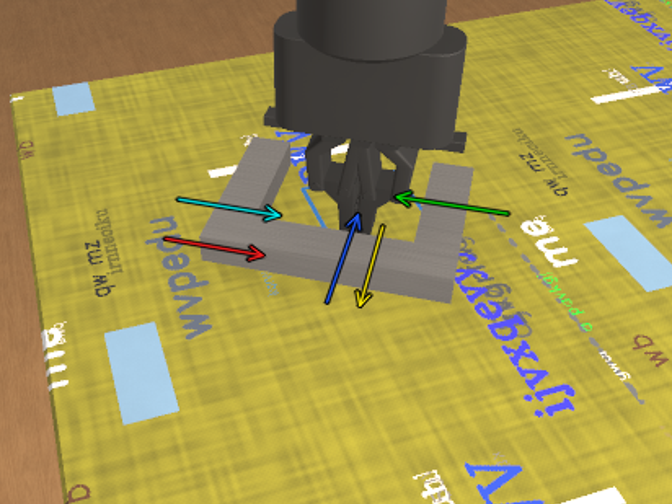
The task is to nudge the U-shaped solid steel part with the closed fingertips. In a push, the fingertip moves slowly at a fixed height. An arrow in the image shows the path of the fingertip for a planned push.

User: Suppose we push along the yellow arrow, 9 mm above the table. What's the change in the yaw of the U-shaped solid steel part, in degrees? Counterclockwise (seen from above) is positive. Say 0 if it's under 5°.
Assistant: -22
